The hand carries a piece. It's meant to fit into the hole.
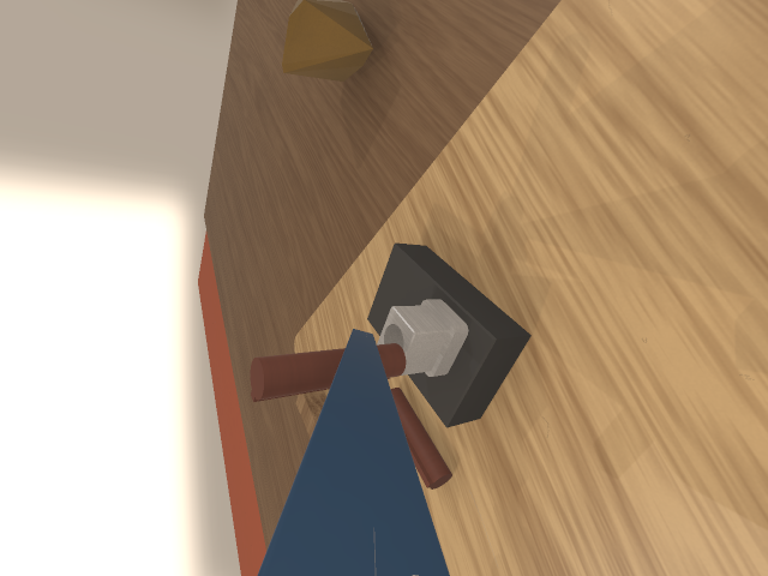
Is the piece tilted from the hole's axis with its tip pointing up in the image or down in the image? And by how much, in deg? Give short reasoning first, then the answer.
Tip at (395, 359)
30 mm back along its center line: (310, 371)
If it were straight, that would be at (308, 370)
The difference has a component of 0.9 px down in the image
At about 3.66 px/mm, that's 0.9 / 3.66 = 0.2 mm
Its rear end leans asin(0.2 / 30) = 0° that way
Answer: 0°

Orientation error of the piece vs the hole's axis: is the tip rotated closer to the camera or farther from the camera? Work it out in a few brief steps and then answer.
If it were straight, the piece would be seen about 55° from end-on
It's seen about 52° from end-on
Its rear end leans 55 - 52 = 3° closer to the camera, so its tip points farther from the camera
Answer: Farther

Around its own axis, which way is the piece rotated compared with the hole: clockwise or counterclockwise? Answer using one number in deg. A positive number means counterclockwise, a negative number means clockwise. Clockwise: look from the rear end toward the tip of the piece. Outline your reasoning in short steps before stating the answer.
Across its tip, its midline runs from (387, 349) to (404, 371)
Matched to the hole, that would run from (387, 349) to (404, 370)
So it's rolled about 0°
Answer: 0

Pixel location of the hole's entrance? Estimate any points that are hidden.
(393, 341)

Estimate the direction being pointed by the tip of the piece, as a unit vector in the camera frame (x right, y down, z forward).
[0.80, 0.01, 0.60]

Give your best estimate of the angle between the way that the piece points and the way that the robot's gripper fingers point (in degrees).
58

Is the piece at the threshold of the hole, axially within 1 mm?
Yes

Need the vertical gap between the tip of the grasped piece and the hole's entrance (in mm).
0.4

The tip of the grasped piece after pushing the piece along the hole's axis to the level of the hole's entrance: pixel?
(396, 359)
